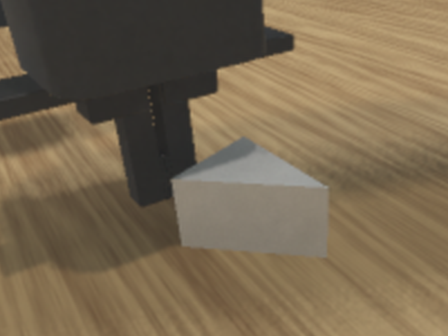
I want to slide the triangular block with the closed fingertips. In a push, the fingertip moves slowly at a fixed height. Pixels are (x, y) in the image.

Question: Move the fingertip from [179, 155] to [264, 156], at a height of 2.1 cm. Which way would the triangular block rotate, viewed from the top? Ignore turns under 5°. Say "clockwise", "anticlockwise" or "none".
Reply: clockwise
